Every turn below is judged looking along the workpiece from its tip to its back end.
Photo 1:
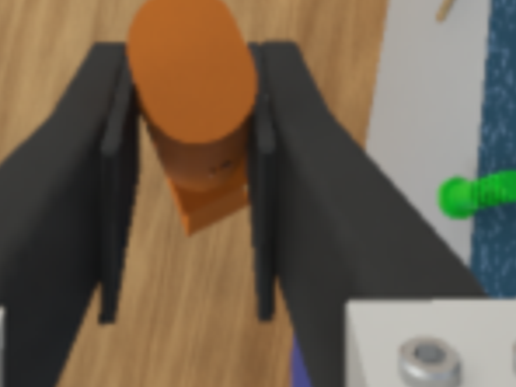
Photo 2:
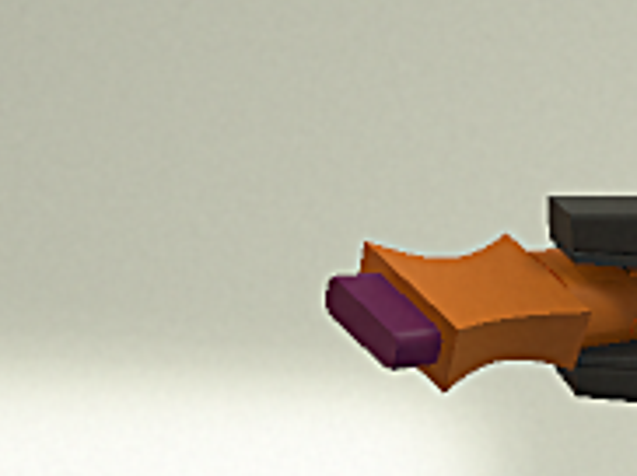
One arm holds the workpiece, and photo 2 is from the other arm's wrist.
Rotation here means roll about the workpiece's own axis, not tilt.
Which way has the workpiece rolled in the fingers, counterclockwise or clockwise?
clockwise
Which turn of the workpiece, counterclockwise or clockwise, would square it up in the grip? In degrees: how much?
counterclockwise, 24 degrees
